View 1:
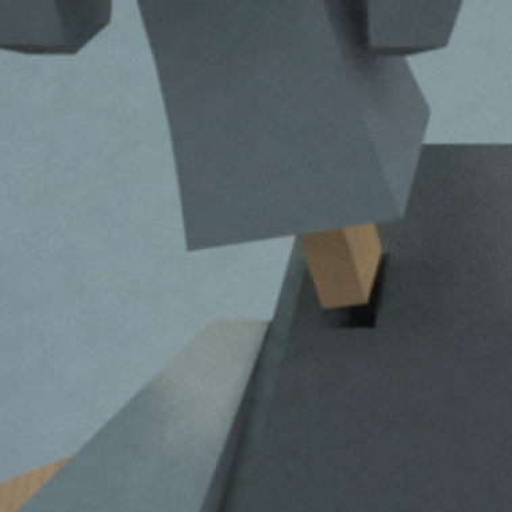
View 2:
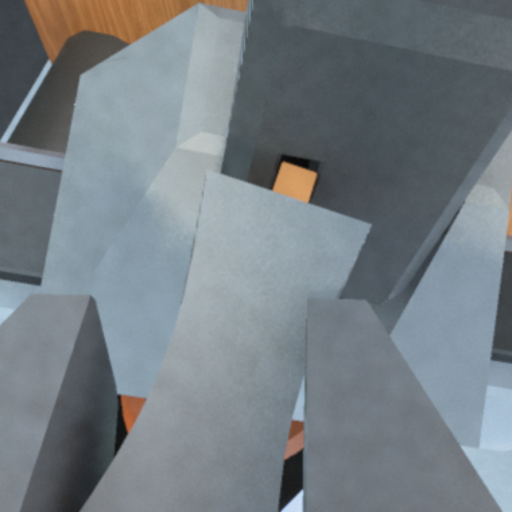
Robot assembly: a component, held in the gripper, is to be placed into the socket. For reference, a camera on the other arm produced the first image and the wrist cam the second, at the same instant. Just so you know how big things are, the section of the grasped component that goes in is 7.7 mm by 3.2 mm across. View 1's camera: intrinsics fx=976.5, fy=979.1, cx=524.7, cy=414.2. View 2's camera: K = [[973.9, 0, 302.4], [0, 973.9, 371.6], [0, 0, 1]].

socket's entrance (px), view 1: (356, 289)
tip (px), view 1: (353, 279)
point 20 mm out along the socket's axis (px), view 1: (314, 19)
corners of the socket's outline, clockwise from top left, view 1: (339, 256), (385, 256), (374, 324), (324, 324)
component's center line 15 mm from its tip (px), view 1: (289, 73)
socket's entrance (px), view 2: (293, 183)
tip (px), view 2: (291, 193)
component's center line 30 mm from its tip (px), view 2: (195, 489)
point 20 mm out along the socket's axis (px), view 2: (268, 390)
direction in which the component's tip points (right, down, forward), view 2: [0.23, -0.83, 0.51]
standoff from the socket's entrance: 1 mm
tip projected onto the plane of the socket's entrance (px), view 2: (292, 184)
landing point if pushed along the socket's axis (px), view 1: (355, 290)
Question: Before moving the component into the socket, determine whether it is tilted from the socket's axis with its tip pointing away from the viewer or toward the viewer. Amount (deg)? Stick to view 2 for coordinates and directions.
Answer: away, 10 degrees
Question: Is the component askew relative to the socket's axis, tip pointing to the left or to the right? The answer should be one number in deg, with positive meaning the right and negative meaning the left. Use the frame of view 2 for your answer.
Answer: 9
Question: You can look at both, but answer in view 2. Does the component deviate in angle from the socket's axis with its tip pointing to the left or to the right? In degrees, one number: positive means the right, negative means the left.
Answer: 9
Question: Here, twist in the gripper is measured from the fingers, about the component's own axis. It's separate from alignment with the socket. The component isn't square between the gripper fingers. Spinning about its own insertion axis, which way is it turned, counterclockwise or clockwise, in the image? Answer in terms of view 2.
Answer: clockwise
